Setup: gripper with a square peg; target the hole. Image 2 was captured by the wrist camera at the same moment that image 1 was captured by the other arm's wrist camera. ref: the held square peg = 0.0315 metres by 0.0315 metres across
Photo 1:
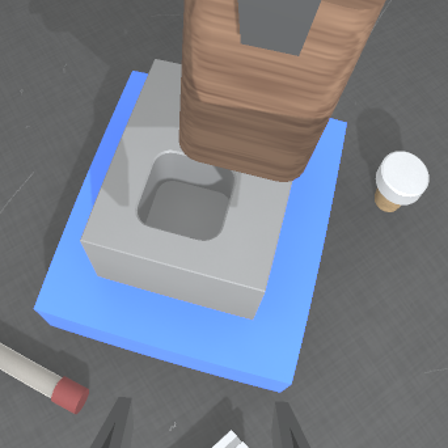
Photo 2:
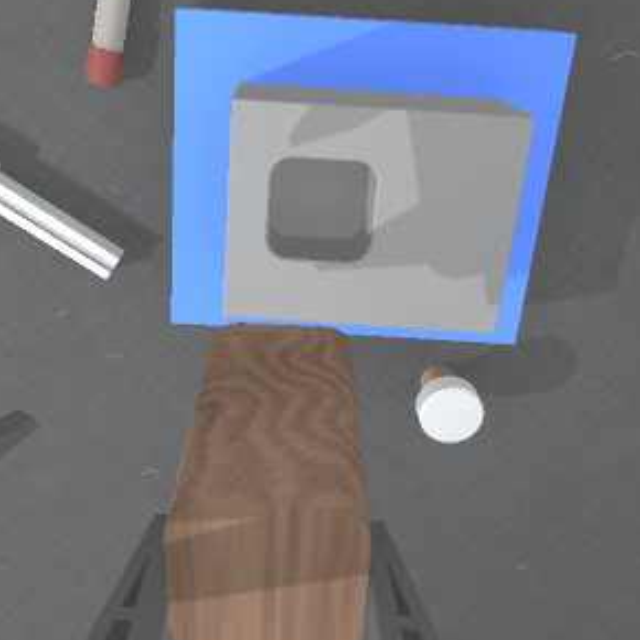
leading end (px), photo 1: (250, 117)
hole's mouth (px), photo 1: (186, 193)
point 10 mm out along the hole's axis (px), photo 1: (186, 181)
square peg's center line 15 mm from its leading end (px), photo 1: (259, 82)
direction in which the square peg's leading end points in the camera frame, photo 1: [-0.05, 0.34, 0.94]
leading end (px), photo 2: (280, 385)
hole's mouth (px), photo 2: (321, 211)
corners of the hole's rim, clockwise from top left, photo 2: (272, 156), (380, 163), (368, 264), (266, 257)
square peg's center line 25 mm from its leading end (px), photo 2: (275, 452)
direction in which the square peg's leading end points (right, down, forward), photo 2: [0.06, -0.41, 0.91]
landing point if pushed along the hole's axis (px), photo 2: (281, 271)
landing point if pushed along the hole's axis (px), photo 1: (231, 233)

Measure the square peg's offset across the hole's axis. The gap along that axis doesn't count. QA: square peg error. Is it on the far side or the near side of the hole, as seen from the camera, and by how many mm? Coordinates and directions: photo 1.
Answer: Near side, 15 mm

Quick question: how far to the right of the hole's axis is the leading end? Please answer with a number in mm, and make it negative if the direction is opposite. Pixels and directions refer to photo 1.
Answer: +18

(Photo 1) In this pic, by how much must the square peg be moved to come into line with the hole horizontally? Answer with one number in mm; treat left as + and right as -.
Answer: +18 mm

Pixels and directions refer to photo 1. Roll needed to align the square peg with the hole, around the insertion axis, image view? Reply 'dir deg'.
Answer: cw 2

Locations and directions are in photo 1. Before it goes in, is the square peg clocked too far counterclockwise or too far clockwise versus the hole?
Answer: counterclockwise

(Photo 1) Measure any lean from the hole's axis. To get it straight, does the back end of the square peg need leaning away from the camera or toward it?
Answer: Away from the camera

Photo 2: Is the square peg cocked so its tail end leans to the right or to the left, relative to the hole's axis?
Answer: left

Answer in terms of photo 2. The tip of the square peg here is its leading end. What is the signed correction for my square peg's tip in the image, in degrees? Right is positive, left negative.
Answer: -2°
